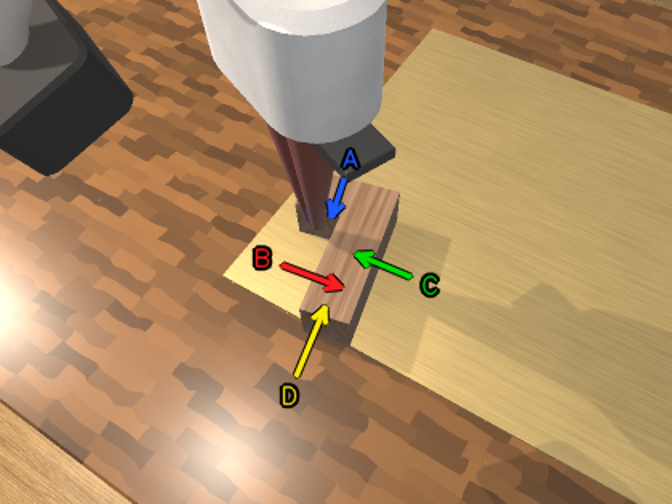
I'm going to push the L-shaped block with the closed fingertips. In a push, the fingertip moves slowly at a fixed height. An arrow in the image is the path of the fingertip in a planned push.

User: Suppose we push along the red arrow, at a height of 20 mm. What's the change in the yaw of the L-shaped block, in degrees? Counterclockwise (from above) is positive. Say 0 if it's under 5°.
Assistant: 22
